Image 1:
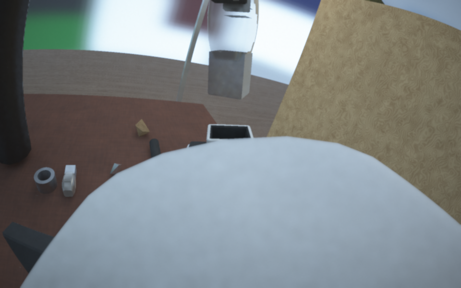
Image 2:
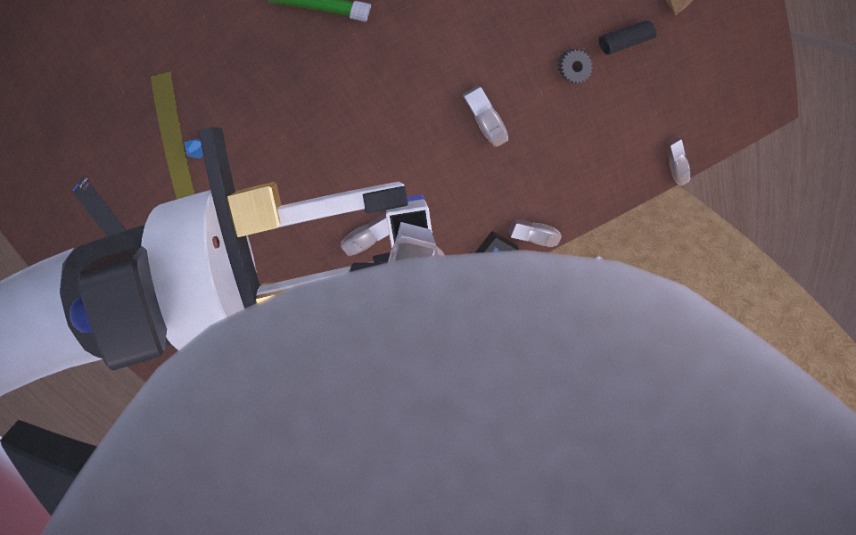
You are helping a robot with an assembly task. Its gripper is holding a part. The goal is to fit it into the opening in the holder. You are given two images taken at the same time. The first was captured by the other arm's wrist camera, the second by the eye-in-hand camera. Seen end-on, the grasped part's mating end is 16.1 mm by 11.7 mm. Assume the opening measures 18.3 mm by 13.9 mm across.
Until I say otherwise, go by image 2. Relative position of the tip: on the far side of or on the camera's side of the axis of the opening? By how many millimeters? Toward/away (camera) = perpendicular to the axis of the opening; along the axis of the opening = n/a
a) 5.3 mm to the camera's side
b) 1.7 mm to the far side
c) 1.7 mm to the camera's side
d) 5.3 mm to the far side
c
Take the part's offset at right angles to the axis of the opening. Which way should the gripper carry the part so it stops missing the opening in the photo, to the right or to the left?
It should carry it to the right.
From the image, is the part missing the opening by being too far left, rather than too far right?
Yes
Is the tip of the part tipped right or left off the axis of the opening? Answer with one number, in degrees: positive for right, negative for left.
0.0
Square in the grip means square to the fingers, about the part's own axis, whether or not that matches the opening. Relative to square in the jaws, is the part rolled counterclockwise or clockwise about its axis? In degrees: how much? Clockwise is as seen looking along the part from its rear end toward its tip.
clockwise, 13.7 degrees
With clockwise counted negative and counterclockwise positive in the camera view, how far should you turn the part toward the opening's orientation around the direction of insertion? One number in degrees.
+23.9°
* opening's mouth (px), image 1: (229, 132)
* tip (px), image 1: (228, 94)
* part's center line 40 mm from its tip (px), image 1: (234, 6)
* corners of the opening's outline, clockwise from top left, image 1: (212, 125), (246, 126), (249, 139), (211, 137)
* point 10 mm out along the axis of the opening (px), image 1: (231, 113)
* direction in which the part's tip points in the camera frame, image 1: [-0.06, 0.87, 0.49]
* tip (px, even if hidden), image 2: (410, 244)
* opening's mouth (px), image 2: (410, 234)
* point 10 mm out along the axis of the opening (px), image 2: (411, 241)
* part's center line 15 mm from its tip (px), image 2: (411, 257)
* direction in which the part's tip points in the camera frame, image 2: [-0.08, -0.35, 0.93]
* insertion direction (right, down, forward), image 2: [-0.08, -0.35, 0.93]
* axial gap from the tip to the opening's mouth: 20.1 mm
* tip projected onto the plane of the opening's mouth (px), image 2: (408, 231)
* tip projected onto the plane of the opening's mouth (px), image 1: (226, 132)
